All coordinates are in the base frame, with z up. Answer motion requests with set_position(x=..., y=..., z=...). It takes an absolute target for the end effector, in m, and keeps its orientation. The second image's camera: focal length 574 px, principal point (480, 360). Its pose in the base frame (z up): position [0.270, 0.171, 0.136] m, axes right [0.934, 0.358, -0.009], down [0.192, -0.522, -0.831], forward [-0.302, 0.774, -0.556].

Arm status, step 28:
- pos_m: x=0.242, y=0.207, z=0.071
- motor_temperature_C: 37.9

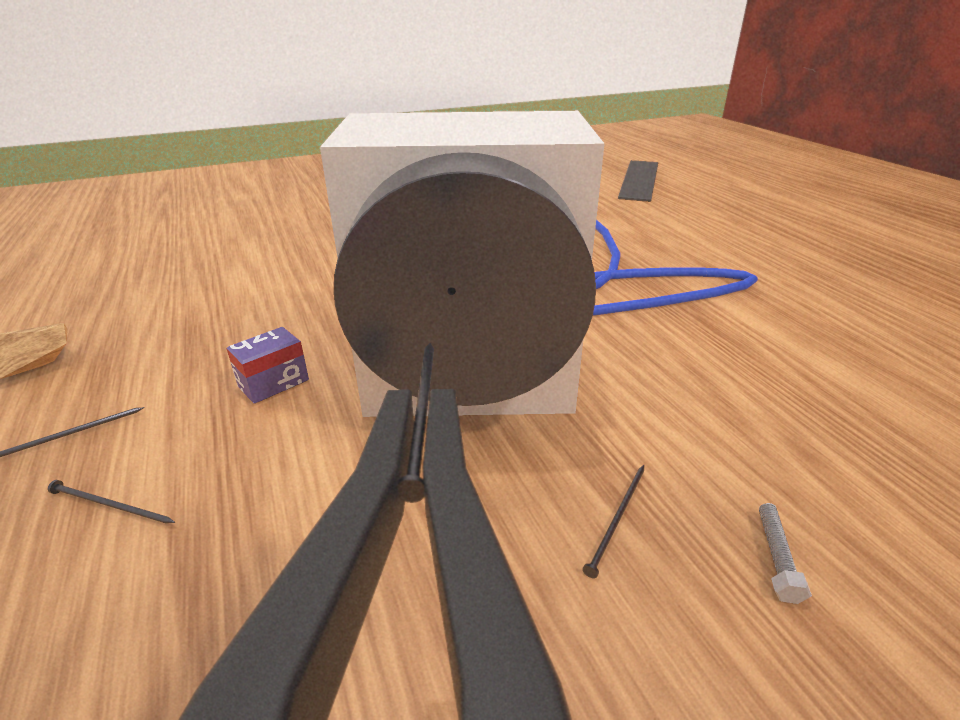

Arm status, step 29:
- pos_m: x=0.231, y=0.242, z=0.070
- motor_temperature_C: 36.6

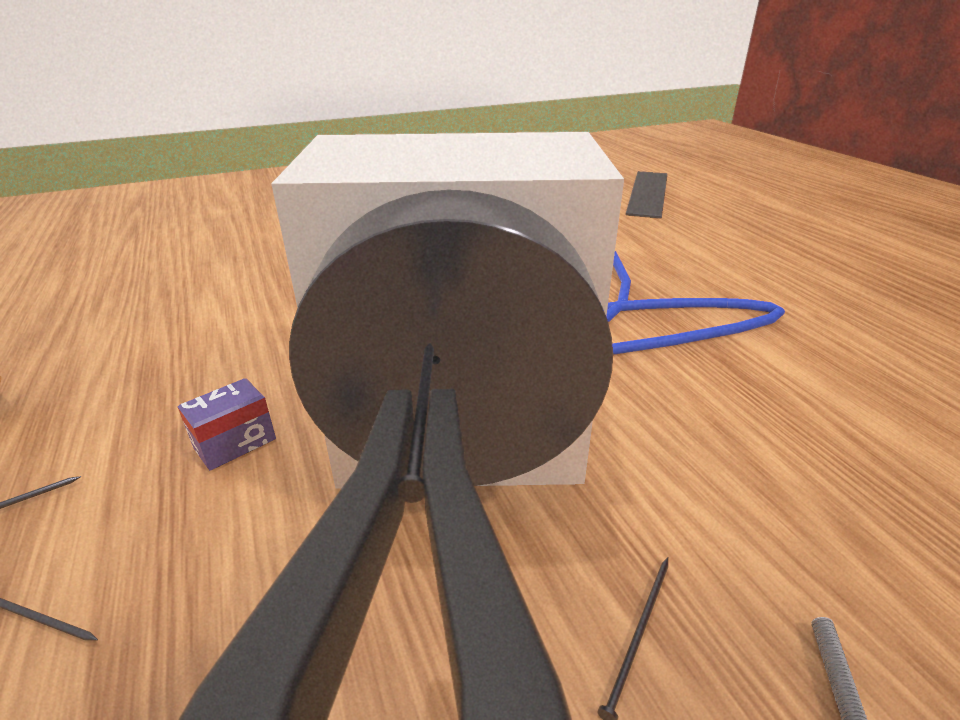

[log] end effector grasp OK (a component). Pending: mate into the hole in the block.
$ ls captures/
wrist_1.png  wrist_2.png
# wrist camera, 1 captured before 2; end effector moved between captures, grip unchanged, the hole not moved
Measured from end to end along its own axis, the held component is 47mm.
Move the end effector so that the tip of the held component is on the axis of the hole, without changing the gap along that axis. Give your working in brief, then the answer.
Now at x=0.231, y=0.242, z=0.070
Move by x=0.000, y=0.000, z=-0.008
x: 0.231 + 0.000 = 0.231
y: 0.242 + 0.000 = 0.242
z: 0.070 - 0.008 = 0.062
Answer: set_position(x=0.231, y=0.242, z=0.062)
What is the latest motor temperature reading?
36.6 C
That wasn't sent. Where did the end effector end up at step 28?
x=0.242, y=0.207, z=0.071
